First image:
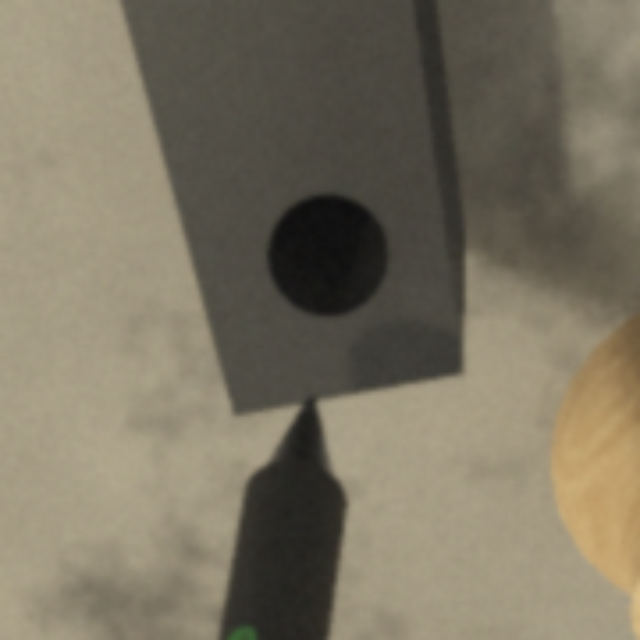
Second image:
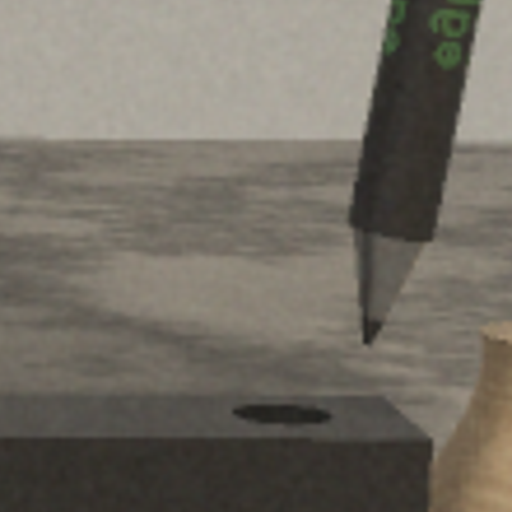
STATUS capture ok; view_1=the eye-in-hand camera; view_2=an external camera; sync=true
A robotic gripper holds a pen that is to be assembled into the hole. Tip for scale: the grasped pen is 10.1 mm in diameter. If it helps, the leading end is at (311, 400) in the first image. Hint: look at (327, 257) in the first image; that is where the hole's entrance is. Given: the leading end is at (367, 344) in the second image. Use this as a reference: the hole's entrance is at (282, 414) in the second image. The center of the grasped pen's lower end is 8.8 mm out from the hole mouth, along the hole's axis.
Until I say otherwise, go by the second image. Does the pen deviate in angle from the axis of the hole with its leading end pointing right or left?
left
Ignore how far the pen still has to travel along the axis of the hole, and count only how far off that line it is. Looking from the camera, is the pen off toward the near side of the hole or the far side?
Near side
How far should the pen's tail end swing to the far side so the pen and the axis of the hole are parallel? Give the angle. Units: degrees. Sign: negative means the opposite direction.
+3.2
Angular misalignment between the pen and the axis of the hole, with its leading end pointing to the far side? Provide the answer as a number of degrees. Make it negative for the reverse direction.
+3.2
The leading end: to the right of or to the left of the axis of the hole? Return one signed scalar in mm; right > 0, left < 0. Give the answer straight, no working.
+9.4
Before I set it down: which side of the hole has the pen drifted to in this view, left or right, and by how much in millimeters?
Right, 9.4 millimeters
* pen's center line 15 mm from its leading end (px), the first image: (293, 512)
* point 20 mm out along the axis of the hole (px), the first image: (316, 377)
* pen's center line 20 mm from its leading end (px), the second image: (401, 175)
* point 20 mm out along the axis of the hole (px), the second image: (290, 243)
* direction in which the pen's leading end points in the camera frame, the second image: [-0.19, 0.97, 0.16]
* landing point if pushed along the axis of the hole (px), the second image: (363, 420)
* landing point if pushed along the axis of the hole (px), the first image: (316, 349)
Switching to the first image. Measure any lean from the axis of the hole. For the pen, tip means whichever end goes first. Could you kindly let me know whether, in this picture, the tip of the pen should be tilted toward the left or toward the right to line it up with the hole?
The tip should be tilted toward the left.
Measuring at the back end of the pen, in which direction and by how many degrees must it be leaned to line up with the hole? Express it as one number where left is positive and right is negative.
-2.4°
